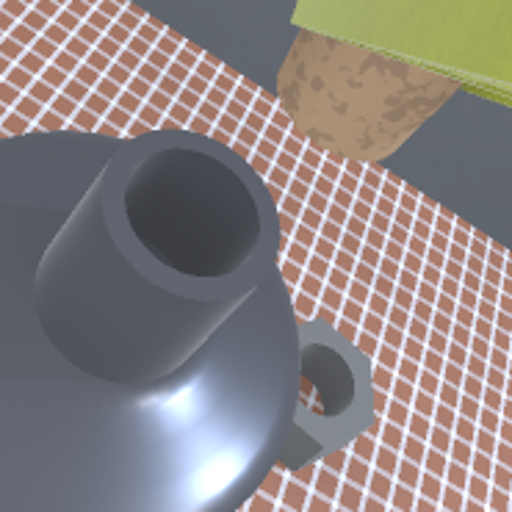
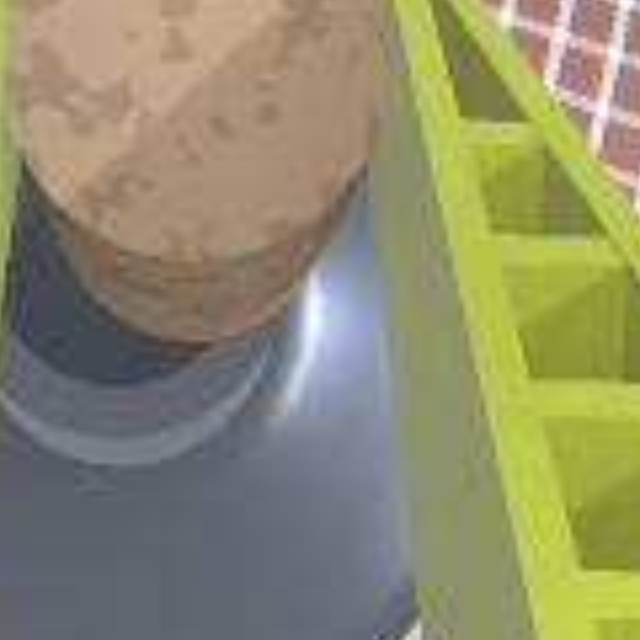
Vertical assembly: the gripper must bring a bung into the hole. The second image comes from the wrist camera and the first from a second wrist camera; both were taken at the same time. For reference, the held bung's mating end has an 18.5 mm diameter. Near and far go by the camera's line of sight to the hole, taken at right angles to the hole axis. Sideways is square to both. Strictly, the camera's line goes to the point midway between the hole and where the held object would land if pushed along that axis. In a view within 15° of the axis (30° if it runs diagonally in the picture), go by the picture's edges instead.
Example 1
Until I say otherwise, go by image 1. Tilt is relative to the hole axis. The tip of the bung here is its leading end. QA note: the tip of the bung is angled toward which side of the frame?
Right
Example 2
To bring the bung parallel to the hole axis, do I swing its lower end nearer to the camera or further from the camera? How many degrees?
5 degrees further
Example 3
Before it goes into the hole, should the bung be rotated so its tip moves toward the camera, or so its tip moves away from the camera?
It should be rotated so its tip moves away from the camera.
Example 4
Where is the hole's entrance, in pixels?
(194, 210)
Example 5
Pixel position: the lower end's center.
(339, 106)
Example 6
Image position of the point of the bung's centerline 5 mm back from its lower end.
(360, 77)
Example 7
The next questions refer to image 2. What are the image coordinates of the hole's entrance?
(119, 238)
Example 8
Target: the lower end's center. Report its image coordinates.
(192, 191)
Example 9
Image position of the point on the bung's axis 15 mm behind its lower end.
(193, 106)
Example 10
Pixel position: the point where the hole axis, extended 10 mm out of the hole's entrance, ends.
(116, 212)
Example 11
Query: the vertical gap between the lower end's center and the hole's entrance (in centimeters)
2.88
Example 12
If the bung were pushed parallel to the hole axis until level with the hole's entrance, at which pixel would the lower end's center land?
(186, 268)
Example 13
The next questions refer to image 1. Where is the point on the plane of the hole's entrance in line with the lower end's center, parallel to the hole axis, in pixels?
(227, 233)
